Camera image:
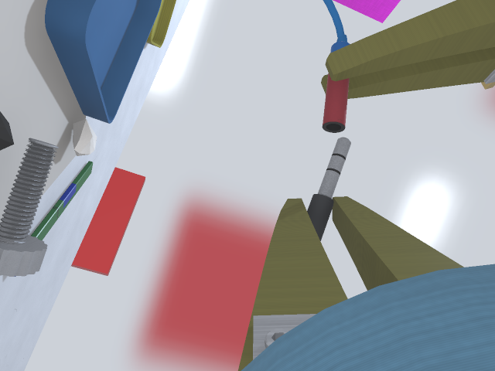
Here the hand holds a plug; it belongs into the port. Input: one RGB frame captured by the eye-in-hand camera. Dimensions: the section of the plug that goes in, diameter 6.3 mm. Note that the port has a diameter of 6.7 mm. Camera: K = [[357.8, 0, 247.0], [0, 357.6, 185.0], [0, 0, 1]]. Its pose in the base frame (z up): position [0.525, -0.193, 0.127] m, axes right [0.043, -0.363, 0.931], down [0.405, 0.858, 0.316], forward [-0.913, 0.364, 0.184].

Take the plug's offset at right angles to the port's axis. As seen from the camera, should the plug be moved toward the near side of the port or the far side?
near
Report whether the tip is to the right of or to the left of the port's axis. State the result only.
right
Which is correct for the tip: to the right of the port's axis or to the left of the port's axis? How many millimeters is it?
right, 5 mm
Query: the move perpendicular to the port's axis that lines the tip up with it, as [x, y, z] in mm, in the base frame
[2.0, -1.0, -7.2]
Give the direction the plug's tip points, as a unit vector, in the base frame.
[-0.58, -0.80, 0.12]
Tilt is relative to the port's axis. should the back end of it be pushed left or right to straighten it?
right
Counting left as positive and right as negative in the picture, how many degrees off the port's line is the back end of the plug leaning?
13°
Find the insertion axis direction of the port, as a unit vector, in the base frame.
[-0.66, -0.74, -0.09]
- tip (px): (345, 139)
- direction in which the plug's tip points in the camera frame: [0.38, -0.89, 0.26]
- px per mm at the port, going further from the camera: 1.1
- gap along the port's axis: 3 mm
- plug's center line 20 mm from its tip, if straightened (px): (341, 180)
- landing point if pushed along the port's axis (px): (345, 133)
